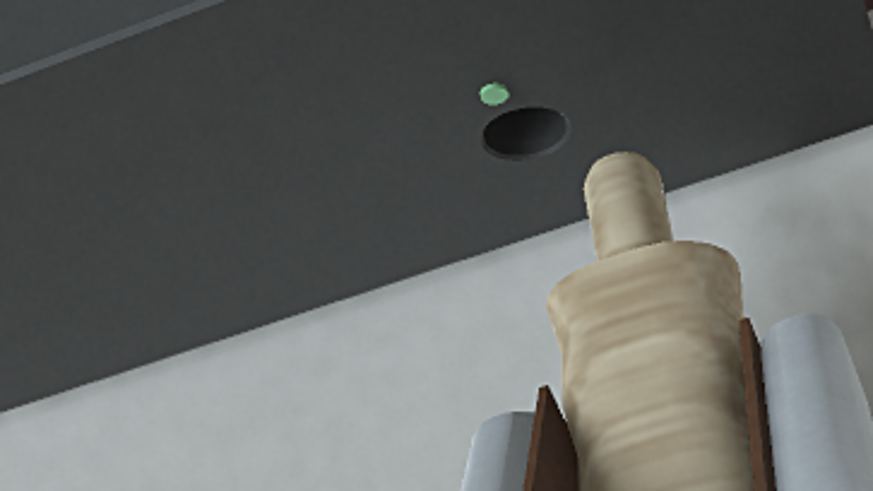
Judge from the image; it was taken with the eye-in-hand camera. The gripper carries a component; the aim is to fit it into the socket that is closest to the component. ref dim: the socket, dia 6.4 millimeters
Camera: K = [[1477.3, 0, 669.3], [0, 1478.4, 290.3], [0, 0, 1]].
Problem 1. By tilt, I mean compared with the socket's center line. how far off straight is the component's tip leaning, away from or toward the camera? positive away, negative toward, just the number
+2.4°
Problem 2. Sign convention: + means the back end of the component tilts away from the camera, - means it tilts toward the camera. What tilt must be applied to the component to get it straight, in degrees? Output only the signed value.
+2.4
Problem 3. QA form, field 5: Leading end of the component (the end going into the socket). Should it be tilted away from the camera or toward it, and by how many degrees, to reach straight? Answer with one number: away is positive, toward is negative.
-2.4°
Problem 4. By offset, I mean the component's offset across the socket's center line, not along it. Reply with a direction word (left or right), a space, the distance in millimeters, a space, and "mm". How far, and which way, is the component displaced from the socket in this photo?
right 6.3 mm
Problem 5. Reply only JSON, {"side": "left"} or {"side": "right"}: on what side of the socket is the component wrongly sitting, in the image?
{"side": "right"}
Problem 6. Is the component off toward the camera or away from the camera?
toward the camera
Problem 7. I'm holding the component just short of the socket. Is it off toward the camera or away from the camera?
It's off toward the camera.
